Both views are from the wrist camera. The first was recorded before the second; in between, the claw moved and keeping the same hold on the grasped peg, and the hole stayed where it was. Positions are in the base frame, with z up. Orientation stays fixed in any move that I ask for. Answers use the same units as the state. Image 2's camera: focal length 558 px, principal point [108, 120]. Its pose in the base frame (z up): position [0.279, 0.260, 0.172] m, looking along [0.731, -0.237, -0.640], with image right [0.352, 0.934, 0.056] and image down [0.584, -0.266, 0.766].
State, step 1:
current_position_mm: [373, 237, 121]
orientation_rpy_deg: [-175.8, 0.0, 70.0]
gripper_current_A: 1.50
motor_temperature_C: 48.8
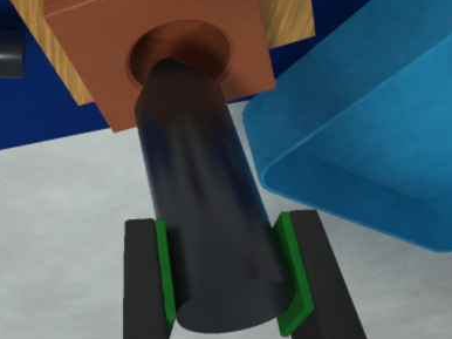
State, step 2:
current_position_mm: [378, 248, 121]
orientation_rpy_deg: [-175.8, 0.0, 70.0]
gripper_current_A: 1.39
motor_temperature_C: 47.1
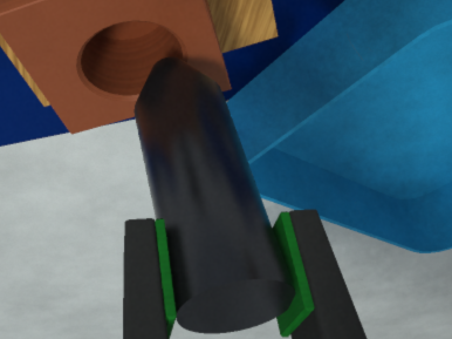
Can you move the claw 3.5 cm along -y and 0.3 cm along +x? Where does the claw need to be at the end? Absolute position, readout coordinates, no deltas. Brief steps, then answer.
Now at [378, 248, 121]
Move by [3, -35, 0]
x: 378 + 3 = 381
y: 248 - 35 = 213
z: 121 + 0 = 121
Final answer: [381, 213, 121]
